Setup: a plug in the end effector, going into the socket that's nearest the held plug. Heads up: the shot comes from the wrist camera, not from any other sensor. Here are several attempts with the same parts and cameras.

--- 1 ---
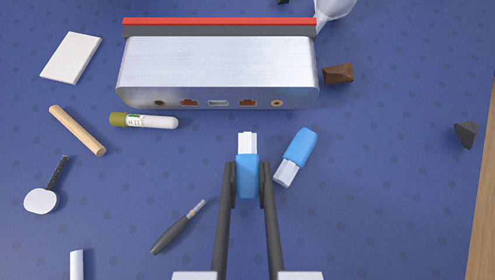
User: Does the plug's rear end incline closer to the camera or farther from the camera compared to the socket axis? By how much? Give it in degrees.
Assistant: 0 degrees
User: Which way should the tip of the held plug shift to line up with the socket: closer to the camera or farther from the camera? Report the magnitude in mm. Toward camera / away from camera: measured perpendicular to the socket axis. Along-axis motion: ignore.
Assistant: 0.0 mm
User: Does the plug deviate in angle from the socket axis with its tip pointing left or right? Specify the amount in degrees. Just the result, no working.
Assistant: 0 degrees
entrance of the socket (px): (247, 103)
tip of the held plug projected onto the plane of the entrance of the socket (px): (247, 103)

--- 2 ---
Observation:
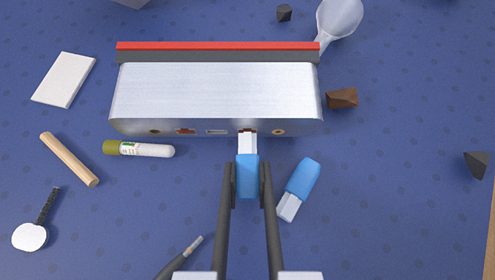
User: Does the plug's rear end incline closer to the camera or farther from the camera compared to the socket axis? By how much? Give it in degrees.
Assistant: 0 degrees
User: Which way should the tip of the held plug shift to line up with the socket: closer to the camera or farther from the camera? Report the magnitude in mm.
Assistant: 0.0 mm
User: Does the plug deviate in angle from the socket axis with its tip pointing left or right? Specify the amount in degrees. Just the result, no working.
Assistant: 0 degrees
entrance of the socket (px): (247, 131)
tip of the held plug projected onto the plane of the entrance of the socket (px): (247, 131)

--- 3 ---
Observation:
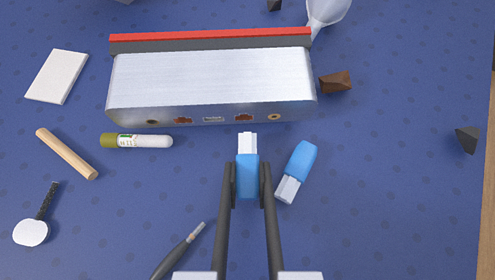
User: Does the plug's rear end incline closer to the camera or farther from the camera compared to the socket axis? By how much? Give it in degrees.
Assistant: 0 degrees
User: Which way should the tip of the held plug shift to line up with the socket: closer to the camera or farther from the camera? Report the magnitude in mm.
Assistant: closer, 1.7 mm
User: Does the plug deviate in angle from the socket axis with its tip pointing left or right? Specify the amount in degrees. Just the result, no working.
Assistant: right, 3 degrees
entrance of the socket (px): (244, 118)
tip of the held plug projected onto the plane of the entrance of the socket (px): (246, 118)
